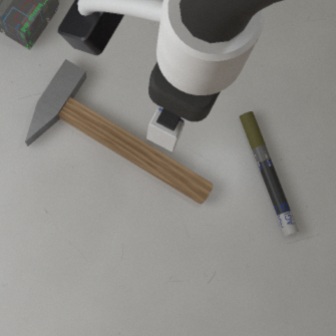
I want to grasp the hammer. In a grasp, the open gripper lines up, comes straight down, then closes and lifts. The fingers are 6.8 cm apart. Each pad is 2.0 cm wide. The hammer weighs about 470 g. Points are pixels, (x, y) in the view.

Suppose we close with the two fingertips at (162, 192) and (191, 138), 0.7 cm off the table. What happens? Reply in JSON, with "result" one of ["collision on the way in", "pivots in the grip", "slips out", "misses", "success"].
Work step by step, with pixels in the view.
Way in: clear.
The fingers overlap it by 1.3 cm from their tips.
Width at the pads: 2.2 cm
Once gripped, the pads press on it head-on.
Weight: about 470 g
Center of mass: (65, 104), 14.1 cm horizontally from the middle of where it's gripped
That's more twist than the pads can resist.
Answer: {"result": "pivots in the grip"}
